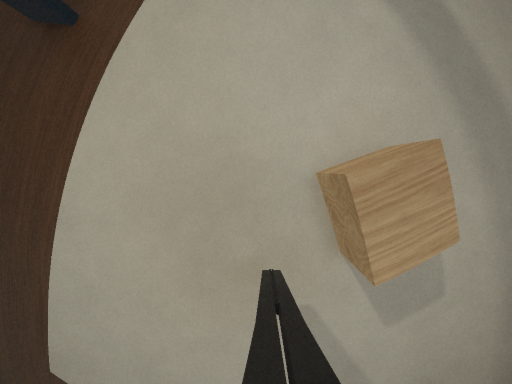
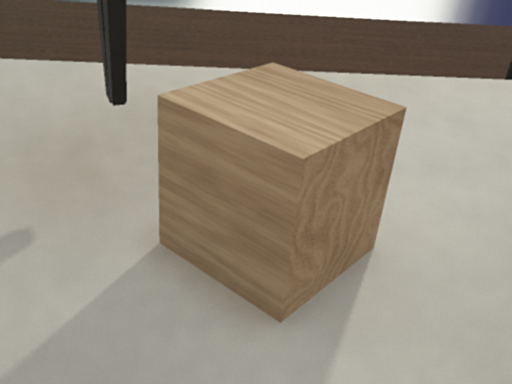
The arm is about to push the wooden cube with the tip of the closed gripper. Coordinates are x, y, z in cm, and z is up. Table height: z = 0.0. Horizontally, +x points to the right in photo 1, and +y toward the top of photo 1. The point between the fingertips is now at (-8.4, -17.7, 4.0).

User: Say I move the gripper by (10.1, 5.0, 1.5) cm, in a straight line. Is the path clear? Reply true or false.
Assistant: false
